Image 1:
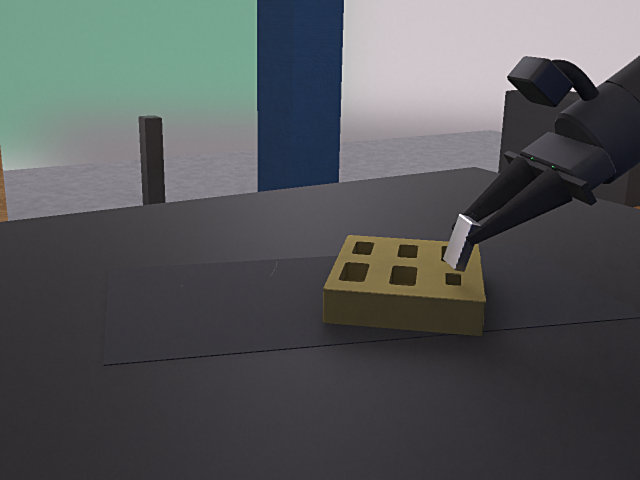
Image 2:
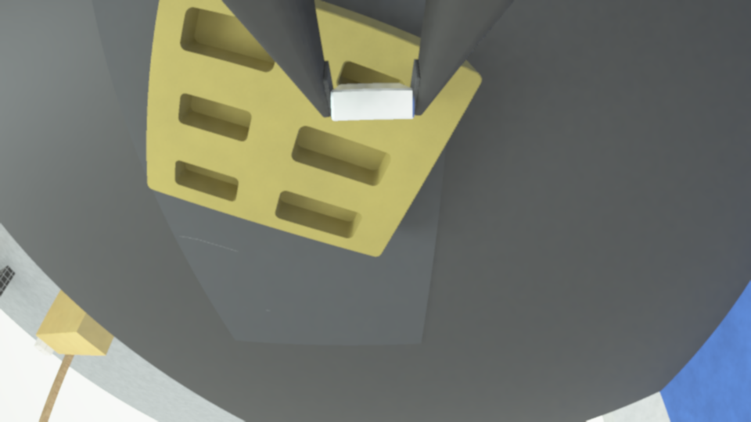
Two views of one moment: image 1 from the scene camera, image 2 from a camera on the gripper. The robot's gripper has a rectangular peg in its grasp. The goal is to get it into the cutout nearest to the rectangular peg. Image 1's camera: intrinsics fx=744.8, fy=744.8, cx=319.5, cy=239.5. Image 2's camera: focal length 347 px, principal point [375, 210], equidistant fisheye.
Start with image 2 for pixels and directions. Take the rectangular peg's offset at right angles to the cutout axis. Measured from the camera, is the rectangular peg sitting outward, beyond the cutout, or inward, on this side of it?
Outward
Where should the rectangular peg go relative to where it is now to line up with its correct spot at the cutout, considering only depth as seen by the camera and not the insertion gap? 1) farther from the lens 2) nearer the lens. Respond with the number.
2
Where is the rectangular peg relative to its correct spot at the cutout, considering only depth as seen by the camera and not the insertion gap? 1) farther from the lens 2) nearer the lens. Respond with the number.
1
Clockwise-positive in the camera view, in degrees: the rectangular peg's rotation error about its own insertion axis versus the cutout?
-23°
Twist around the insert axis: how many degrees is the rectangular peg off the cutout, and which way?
23°, counterclockwise
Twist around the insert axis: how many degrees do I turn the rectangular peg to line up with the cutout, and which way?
23°, clockwise
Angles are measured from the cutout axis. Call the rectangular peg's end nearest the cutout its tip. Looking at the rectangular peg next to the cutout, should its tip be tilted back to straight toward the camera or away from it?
Its tip should be tilted back toward the camera.
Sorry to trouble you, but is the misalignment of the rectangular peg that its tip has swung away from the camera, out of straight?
Yes
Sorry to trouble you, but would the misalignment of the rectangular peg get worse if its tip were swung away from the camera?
Yes
